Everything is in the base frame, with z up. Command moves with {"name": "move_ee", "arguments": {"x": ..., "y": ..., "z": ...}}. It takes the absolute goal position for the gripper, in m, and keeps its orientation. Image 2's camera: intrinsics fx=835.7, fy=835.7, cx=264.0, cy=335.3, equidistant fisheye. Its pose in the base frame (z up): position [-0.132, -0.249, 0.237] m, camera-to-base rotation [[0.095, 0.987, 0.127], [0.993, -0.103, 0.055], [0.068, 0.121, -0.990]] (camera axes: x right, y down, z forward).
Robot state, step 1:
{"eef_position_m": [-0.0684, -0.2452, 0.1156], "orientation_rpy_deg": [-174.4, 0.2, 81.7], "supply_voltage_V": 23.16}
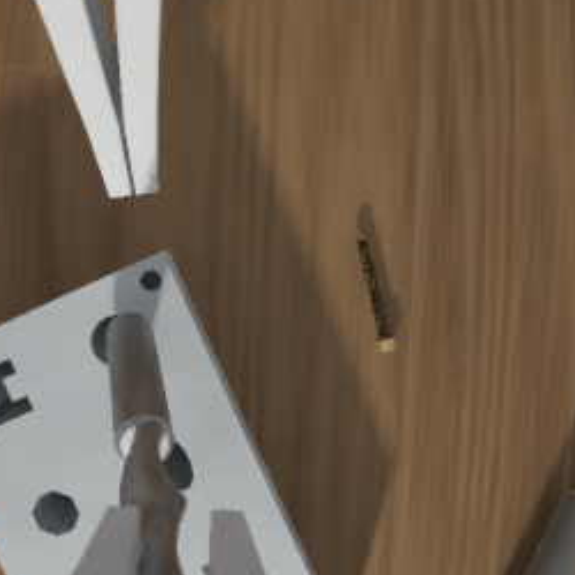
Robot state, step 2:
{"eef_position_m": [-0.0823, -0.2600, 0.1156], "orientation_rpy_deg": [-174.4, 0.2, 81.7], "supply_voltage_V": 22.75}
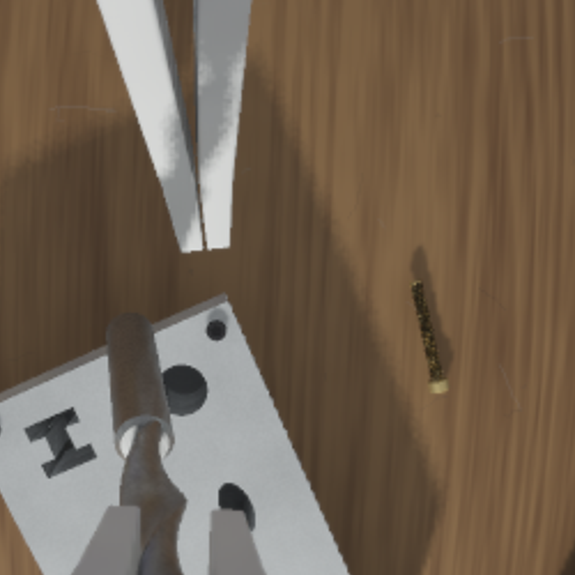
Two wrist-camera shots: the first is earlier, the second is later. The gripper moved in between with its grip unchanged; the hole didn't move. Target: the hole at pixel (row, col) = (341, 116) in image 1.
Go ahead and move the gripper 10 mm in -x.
{"name": "move_ee", "arguments": {"x": -0.0923, "y": -0.2600, "z": 0.1156}}
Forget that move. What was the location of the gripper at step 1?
[-0.0684, -0.2452, 0.1156]
